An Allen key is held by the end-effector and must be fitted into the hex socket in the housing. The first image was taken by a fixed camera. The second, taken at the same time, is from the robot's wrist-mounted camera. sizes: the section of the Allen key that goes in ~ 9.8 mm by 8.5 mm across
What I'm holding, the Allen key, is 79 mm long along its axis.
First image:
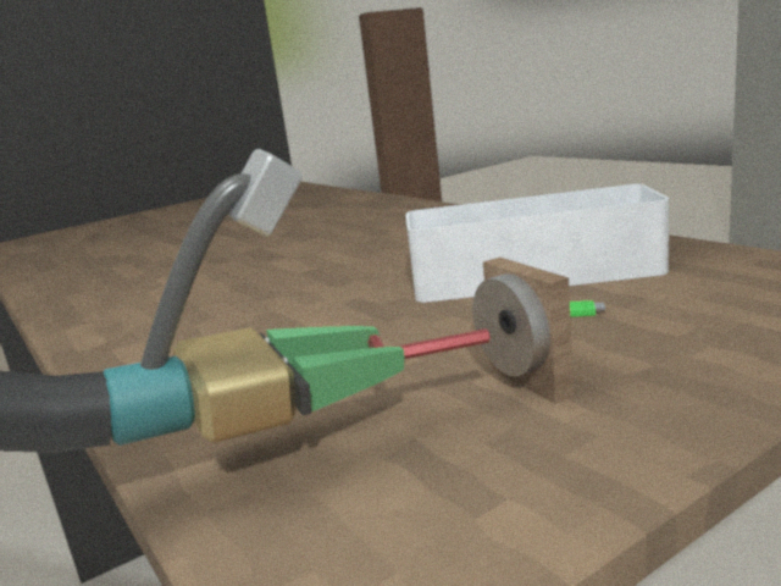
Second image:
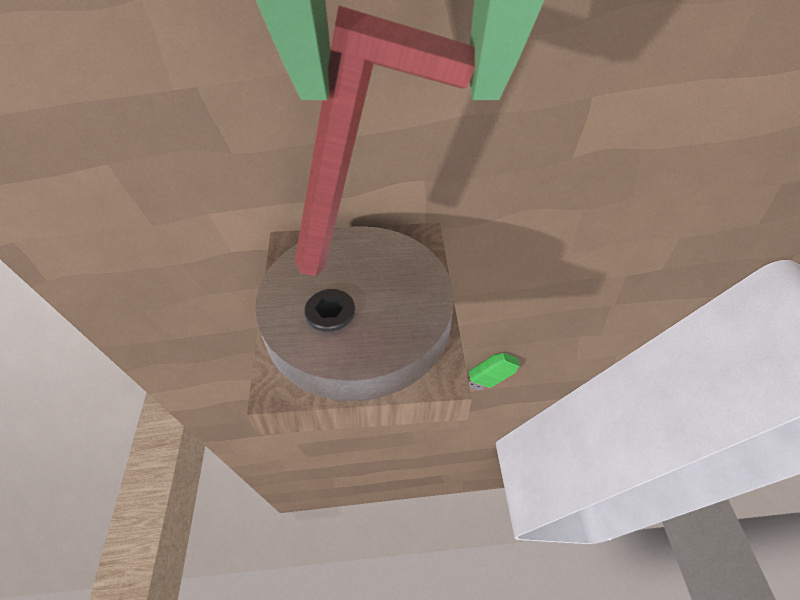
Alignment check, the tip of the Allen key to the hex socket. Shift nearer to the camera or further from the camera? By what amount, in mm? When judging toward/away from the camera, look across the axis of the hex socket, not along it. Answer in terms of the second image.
4 mm nearer
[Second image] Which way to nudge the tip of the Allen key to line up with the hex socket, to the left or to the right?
Right
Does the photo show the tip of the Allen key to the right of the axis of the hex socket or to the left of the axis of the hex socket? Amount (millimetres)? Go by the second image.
4 mm left
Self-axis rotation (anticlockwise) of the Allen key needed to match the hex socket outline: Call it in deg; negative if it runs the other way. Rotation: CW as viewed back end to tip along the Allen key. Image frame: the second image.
+4
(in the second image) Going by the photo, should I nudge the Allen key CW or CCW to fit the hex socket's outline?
Nudge it 4° CCW.
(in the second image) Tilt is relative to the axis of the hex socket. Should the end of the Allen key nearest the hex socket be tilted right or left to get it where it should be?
right
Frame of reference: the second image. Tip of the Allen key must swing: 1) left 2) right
2
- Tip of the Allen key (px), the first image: (488, 335)
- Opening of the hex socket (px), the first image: (505, 322)
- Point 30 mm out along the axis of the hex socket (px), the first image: (469, 334)
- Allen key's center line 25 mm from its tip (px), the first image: (452, 342)
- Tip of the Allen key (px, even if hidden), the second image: (309, 266)
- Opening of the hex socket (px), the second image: (329, 307)
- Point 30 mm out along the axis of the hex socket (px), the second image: (317, 246)
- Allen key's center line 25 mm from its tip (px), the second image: (321, 208)
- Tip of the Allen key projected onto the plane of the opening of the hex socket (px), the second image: (317, 301)
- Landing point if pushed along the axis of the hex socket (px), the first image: (510, 328)
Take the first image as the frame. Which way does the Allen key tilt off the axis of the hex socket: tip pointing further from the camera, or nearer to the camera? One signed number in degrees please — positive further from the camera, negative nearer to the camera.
-15
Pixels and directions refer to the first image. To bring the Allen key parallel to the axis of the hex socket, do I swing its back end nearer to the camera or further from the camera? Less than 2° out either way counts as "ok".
Nearer
